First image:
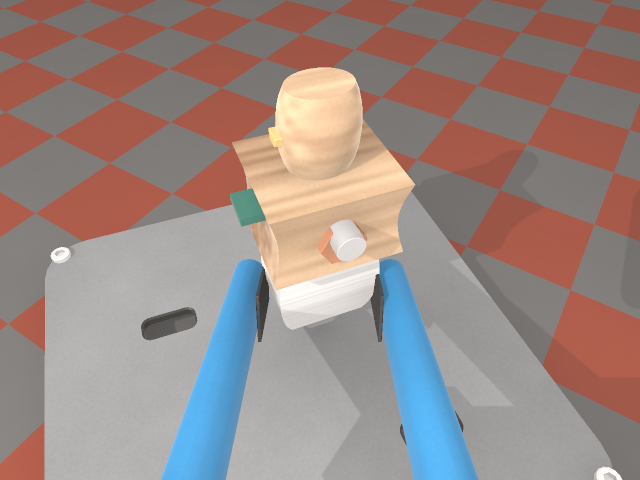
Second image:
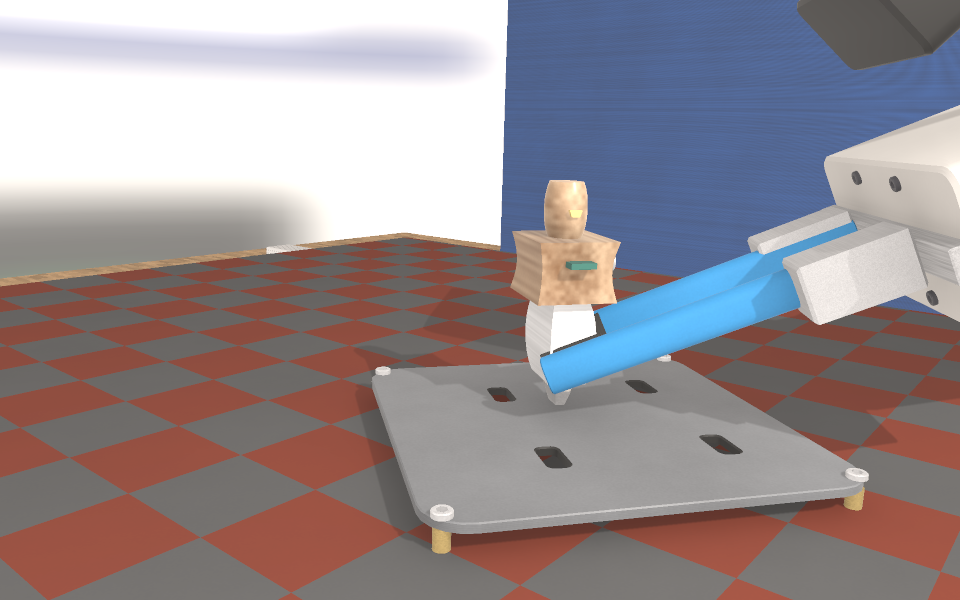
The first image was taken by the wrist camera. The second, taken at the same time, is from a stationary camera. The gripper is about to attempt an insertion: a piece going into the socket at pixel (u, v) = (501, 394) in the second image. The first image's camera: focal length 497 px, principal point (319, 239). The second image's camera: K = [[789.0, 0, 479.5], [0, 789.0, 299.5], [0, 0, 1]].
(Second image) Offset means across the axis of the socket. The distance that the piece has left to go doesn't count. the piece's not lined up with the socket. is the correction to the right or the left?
to the left

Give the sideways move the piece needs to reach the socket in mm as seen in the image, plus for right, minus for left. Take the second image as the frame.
-20.4 mm

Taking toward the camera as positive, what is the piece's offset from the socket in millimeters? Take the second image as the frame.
10.4 mm

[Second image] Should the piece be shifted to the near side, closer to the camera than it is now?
No

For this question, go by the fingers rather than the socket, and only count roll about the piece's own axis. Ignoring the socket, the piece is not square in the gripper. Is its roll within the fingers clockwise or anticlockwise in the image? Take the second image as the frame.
Anticlockwise
